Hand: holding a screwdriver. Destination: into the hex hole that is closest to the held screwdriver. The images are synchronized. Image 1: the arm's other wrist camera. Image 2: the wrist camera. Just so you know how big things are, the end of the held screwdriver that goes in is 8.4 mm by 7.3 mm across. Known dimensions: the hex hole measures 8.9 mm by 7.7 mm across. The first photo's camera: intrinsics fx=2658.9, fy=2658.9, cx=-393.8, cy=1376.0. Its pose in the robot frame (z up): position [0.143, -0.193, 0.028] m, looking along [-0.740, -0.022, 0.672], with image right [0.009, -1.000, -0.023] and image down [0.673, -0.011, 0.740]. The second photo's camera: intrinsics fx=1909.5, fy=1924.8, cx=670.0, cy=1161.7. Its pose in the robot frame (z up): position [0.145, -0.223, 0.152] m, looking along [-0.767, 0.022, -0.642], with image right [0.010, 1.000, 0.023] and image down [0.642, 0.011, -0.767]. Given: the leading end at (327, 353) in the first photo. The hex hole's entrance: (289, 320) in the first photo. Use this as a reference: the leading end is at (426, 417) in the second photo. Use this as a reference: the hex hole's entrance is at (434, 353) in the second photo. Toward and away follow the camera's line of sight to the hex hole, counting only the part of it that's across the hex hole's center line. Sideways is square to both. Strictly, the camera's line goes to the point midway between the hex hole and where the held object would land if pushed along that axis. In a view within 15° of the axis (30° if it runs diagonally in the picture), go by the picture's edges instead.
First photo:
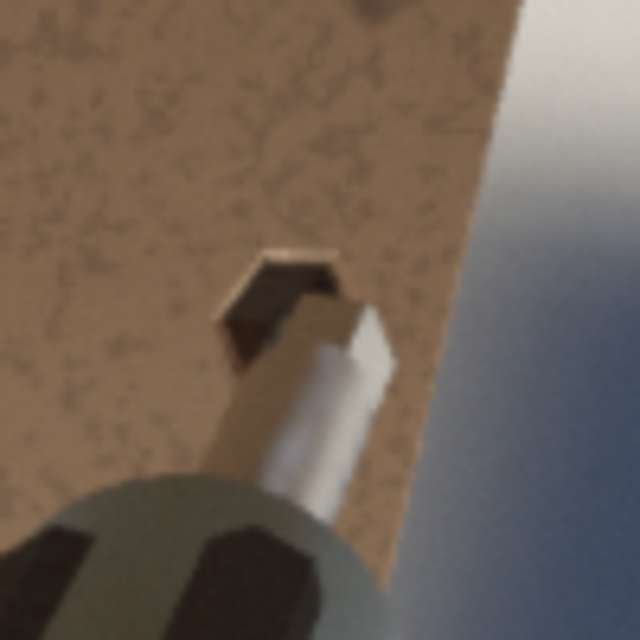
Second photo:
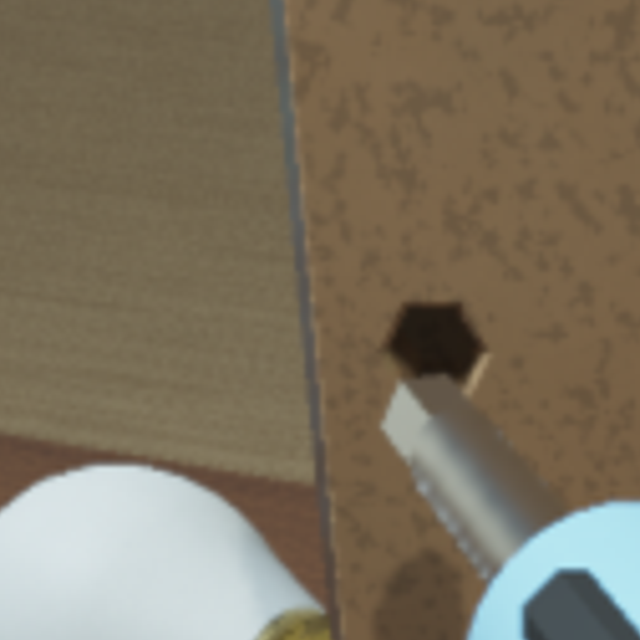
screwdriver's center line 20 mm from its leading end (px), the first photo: (276, 471)
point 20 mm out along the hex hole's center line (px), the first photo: (353, 443)
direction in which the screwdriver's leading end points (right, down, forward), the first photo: [0.34, -0.62, 0.71]
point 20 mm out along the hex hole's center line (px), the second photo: (414, 430)
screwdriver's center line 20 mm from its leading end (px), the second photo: (493, 503)
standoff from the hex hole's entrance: 10.9 mm
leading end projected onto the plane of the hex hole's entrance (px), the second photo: (436, 376)
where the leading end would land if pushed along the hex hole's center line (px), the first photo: (293, 289)
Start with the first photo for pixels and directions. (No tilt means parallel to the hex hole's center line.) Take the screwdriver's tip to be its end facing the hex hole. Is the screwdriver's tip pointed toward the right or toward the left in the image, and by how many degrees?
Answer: Toward the right, 16°
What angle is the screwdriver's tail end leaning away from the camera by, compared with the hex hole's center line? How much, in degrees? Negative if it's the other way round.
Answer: -13
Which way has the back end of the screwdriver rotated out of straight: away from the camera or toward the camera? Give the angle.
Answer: Toward the camera, 13°
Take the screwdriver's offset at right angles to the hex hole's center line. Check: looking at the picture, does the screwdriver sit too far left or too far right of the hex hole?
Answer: Too far right
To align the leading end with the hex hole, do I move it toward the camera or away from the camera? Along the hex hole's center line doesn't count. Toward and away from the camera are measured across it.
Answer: away
